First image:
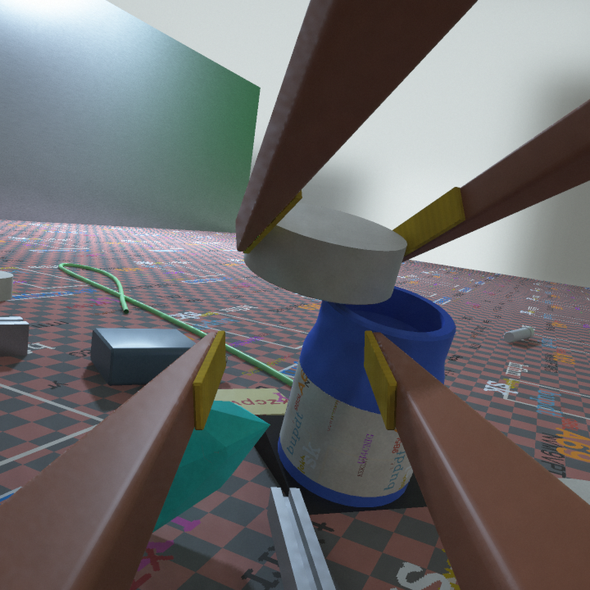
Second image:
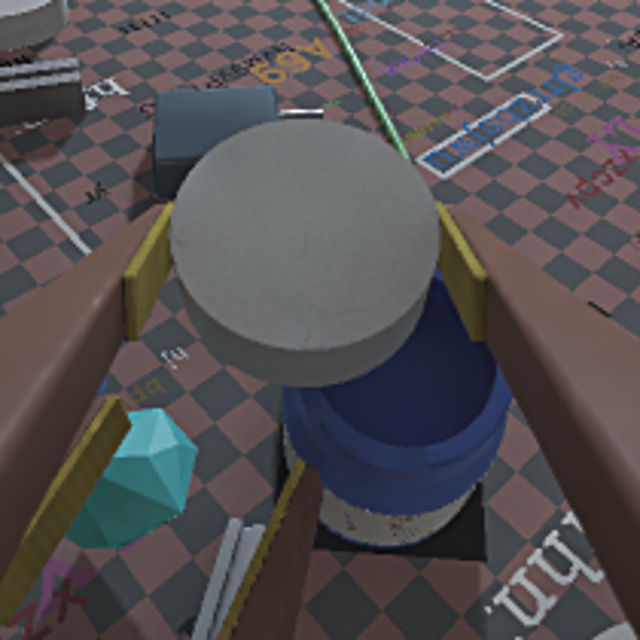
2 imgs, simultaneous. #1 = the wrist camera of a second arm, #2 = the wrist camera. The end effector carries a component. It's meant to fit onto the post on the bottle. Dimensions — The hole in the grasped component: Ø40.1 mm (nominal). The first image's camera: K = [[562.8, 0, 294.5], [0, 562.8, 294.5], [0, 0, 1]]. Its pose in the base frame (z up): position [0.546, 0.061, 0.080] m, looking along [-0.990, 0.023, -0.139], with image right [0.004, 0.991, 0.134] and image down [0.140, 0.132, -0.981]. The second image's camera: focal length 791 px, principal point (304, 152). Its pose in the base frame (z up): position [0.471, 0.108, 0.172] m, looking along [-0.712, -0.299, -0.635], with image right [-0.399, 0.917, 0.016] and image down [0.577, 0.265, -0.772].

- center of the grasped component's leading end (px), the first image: (318, 273)
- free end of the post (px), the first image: (390, 305)
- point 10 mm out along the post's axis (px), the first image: (400, 273)
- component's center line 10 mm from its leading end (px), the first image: (326, 241)
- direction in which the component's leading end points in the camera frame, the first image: [-0.22, 0.91, 0.34]
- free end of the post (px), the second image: (404, 352)
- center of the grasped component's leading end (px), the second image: (303, 267)
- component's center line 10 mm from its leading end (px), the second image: (304, 239)
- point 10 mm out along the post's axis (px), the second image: (410, 329)
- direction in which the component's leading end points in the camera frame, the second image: [-0.02, 0.61, 0.79]
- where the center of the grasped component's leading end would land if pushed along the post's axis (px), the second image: (303, 273)
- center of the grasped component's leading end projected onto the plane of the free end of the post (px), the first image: (316, 280)
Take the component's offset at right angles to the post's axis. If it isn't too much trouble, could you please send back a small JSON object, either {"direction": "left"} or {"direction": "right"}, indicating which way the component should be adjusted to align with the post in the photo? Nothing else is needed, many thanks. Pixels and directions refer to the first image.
{"direction": "right"}
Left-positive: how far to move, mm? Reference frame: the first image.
-22.7 mm
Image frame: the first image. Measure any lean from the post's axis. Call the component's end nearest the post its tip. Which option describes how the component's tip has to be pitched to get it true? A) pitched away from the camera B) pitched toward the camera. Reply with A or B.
A
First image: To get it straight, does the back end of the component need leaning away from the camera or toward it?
Toward the camera
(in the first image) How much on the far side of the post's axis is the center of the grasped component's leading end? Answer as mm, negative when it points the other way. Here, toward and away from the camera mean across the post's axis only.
3.5
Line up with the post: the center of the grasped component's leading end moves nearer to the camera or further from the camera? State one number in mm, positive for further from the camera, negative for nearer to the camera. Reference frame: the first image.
-3.5
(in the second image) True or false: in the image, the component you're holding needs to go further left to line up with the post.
False
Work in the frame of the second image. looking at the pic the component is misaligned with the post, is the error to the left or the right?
to the left
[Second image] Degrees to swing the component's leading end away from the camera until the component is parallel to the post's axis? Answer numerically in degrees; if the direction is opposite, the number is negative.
2
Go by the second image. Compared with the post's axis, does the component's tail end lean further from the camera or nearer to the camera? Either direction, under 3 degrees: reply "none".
none
